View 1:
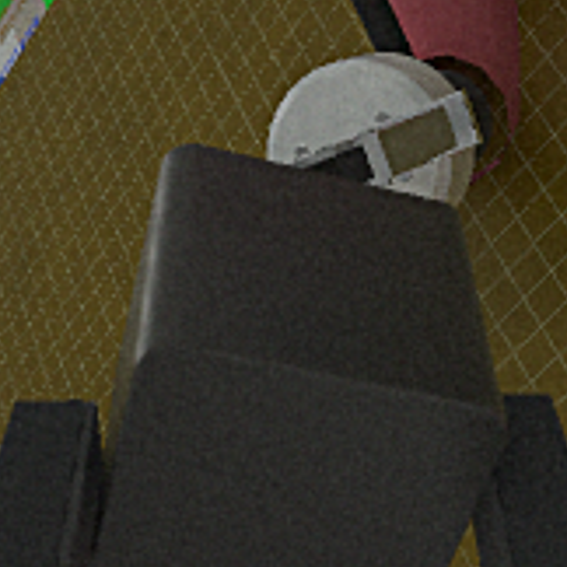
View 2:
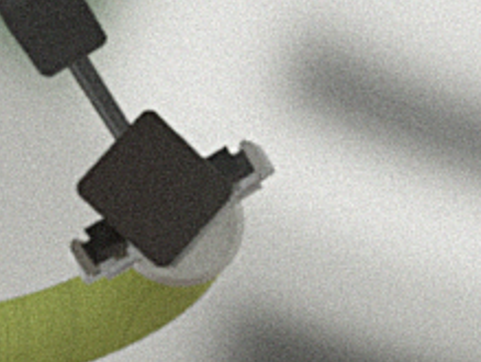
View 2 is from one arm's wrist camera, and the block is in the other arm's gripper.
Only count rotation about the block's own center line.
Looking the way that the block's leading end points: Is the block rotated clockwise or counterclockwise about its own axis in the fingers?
Clockwise
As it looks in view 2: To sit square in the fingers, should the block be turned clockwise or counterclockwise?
Clockwise
